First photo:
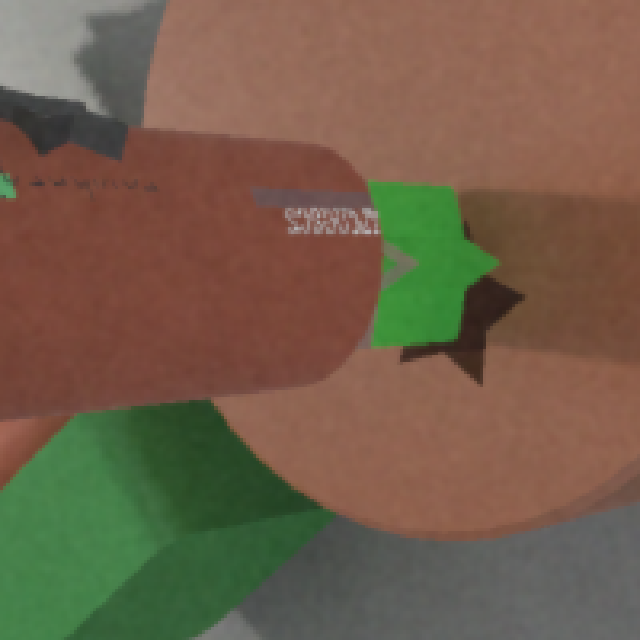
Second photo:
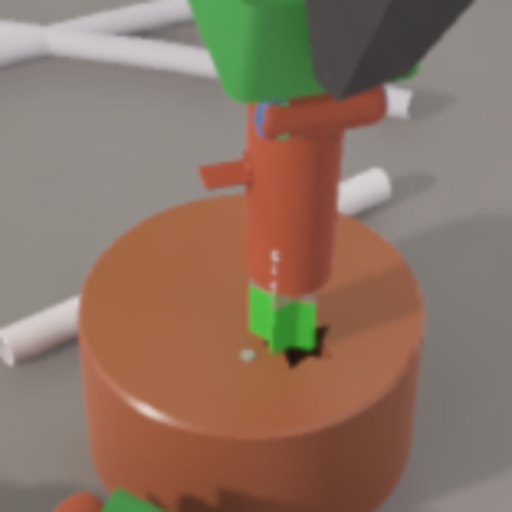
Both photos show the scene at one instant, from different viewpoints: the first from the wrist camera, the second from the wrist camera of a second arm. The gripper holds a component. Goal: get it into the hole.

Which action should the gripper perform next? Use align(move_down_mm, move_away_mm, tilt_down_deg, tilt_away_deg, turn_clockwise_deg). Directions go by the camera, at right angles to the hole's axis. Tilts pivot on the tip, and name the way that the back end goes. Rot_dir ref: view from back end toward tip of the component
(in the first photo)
align(2.9, -1.1, 0, 1, -5)
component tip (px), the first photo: (436, 263)
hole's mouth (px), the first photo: (451, 305)
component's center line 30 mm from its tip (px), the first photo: (96, 268)
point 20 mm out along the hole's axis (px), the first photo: (244, 313)
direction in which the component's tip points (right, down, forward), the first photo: [0.43, -0.01, 0.90]
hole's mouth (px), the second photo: (300, 342)
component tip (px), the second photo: (284, 332)
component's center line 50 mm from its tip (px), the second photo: (299, 61)
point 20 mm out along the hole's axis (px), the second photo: (304, 243)
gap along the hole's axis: 0.2 mm
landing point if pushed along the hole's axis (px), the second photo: (284, 334)
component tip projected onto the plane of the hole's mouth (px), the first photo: (438, 263)
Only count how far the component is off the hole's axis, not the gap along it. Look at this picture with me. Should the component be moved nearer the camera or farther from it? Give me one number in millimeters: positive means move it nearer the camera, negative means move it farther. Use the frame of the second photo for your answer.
+1.7 mm
